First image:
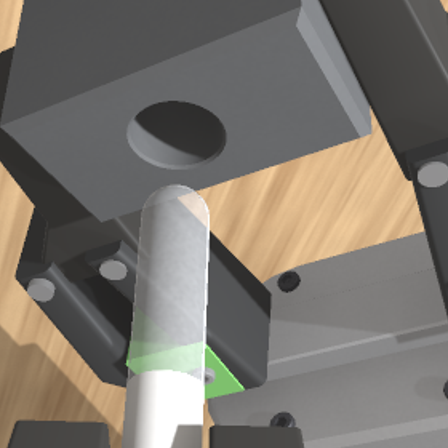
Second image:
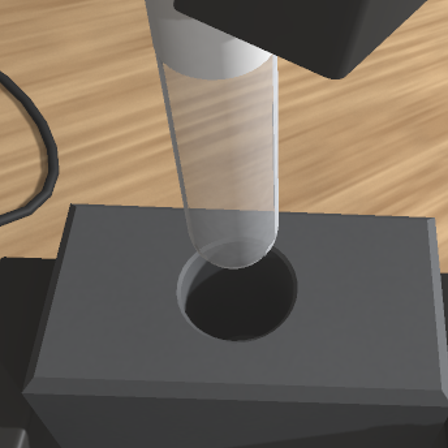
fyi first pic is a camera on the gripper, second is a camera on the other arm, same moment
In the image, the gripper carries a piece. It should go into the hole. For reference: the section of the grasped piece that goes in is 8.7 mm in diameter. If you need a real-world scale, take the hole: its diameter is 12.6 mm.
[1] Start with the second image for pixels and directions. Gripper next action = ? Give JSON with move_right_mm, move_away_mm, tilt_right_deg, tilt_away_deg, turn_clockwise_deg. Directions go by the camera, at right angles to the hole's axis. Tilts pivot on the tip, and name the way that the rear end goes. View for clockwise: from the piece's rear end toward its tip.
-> {"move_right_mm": -0.1, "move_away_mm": 0.5, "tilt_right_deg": 0, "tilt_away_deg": 0, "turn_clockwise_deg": 0}
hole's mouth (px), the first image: (176, 136)
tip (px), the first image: (177, 192)
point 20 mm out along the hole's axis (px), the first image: (169, 259)
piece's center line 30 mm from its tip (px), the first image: (164, 402)
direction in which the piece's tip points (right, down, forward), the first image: [0.02, -0.86, 0.51]
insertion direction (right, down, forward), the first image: [0.02, -0.86, 0.52]
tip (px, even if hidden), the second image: (235, 246)
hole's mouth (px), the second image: (237, 287)
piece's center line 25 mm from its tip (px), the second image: (218, 67)
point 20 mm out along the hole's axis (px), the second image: (228, 178)
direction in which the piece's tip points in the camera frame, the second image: [-0.04, 0.58, 0.81]
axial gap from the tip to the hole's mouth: 0.93 cm
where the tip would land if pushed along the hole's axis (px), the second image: (239, 291)
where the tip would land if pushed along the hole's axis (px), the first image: (180, 138)

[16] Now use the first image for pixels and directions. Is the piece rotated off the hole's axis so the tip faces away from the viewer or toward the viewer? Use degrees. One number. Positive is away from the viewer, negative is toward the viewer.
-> -0.3

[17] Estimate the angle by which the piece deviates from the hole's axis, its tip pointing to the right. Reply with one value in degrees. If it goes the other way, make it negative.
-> 0.3
